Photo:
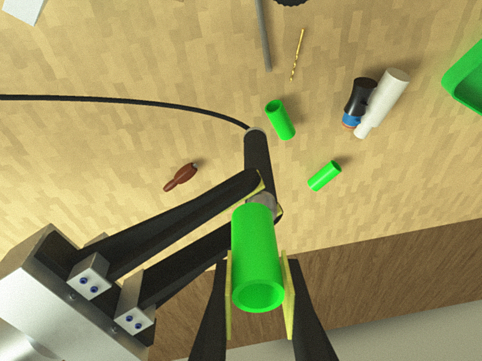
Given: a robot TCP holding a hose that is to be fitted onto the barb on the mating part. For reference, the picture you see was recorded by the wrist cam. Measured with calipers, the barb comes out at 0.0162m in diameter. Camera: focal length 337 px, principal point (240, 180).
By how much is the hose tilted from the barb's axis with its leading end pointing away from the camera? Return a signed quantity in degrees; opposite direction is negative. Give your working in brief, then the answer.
Leading end at (251, 218)
30 mm back along its center line: (255, 262)
If it were straight, that would be at (253, 258)
The difference has a component of 3.9 px away from the camera
At about 1.66 px/mm, that's 3.9 / 1.66 = 2.3 mm
Its tail end leans asin(2.3 / 30) = 4° that way, so its leading end points towards the camera
=> -4
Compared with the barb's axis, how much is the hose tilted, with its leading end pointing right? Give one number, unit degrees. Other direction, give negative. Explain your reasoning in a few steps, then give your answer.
Leading end at (251, 218)
30 mm back along its center line: (255, 262)
If it were straight, that would be at (253, 258)
The difference has a component of 1.4 px right
At about 2.24 px/mm, that's 1.4 / 2.24 = 0.6 mm
Its tail end leans asin(0.6 / 30) = 1° that way, so its leading end points left
=> -1
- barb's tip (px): (262, 216)
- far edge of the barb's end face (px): (263, 226)
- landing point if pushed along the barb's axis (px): (251, 216)
